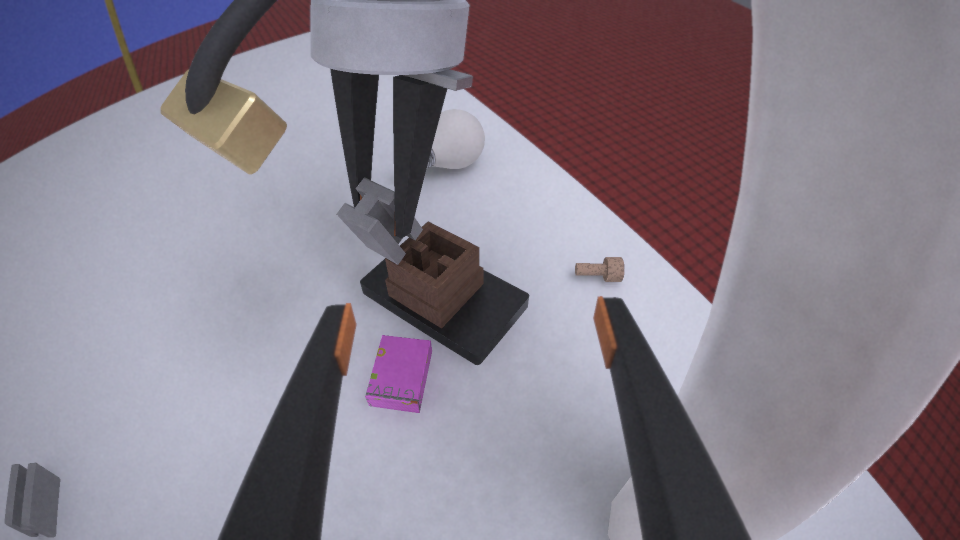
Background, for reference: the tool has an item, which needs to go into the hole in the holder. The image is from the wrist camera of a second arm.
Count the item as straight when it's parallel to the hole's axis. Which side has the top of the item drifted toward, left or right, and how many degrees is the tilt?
Left, 16°
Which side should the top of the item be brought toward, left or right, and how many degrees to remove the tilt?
Right, 16°
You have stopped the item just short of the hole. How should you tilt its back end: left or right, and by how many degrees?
Right, 16°
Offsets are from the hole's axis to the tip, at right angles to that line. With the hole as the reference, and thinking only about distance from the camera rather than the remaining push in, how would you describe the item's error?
Further from the camera than the target
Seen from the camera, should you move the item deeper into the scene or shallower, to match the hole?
Shallower
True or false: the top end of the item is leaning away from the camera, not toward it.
False
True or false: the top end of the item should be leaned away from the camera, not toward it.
True
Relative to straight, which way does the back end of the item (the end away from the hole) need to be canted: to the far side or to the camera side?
Far side
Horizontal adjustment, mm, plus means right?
22.8 mm
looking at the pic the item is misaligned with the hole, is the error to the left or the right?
to the left
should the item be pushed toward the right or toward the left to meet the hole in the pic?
toward the right
